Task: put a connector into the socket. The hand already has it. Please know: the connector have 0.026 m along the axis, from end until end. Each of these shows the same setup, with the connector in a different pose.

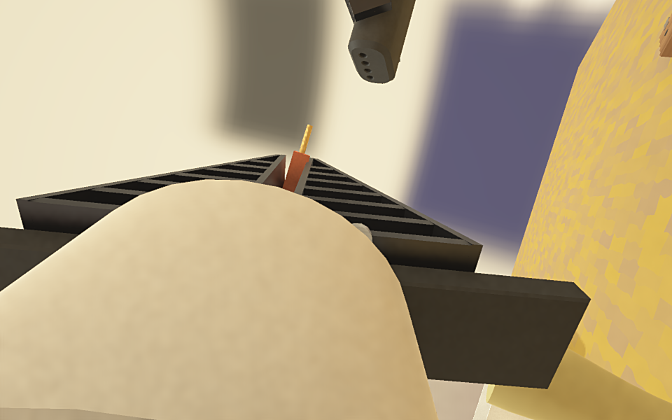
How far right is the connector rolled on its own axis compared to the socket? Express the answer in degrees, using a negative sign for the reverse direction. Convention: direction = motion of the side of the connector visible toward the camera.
26
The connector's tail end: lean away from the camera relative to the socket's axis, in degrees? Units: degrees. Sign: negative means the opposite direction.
6
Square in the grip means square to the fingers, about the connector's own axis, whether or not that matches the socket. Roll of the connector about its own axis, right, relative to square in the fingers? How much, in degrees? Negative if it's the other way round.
6
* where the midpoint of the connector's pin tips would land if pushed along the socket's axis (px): [328, 61]

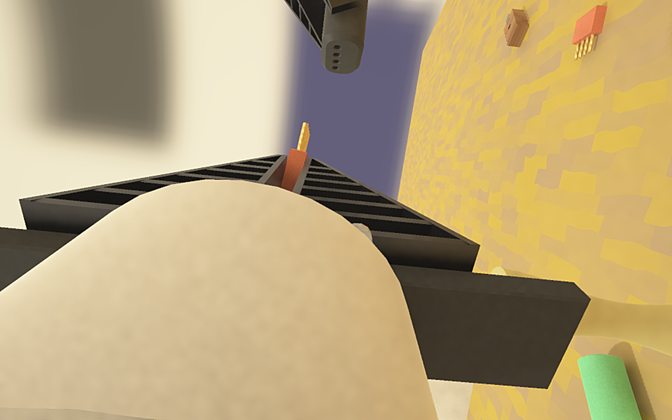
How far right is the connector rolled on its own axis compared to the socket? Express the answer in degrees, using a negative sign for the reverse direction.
0
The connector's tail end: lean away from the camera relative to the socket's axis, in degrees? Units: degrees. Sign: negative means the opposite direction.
6
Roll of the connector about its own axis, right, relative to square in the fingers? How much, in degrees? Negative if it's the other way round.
0
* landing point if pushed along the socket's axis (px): [314, 55]
